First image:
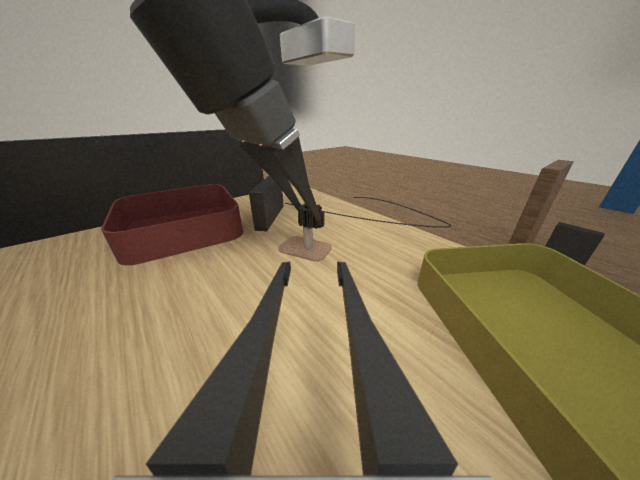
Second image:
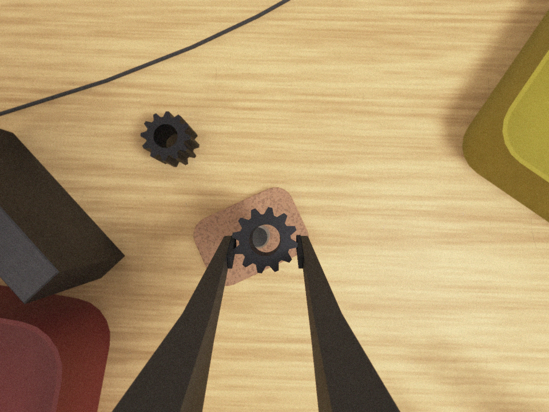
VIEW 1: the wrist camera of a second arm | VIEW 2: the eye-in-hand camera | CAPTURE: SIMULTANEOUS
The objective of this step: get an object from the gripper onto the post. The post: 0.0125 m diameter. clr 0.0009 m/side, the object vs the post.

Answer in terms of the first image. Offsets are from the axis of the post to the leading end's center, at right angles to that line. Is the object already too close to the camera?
Yes
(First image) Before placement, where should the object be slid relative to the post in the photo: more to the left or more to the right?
It should be slid more to the left.
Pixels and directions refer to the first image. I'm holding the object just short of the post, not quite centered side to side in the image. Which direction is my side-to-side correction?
Leftward.
